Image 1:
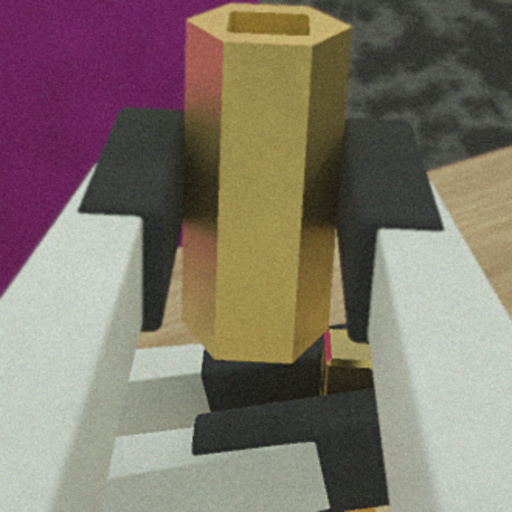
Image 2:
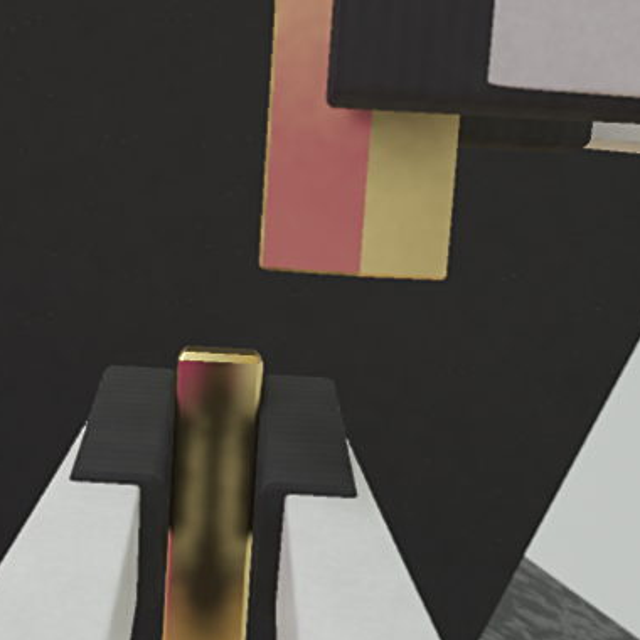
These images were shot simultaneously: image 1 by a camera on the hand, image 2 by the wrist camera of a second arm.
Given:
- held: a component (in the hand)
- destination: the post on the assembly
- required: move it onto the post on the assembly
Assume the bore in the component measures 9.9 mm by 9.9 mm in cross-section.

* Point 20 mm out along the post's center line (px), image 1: (367, 225)

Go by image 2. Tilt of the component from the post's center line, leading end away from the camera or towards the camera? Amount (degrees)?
0 degrees

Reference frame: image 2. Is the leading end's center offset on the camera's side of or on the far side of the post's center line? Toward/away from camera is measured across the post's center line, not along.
Camera's side

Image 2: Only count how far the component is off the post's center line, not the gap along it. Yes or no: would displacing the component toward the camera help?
No

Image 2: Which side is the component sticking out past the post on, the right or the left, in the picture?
right

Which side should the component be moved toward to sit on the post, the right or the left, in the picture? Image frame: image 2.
left
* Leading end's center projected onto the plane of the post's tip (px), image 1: (251, 387)
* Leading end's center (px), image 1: (254, 326)
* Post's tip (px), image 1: (357, 344)
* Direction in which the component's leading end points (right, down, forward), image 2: [-0.05, 0.99, 0.14]
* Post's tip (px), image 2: (220, 350)
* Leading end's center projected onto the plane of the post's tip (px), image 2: (340, 371)
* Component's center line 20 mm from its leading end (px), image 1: (260, 193)
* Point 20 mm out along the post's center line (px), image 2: (231, 172)
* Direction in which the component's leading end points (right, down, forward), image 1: [-0.03, 0.93, 0.37]
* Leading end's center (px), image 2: (347, 273)
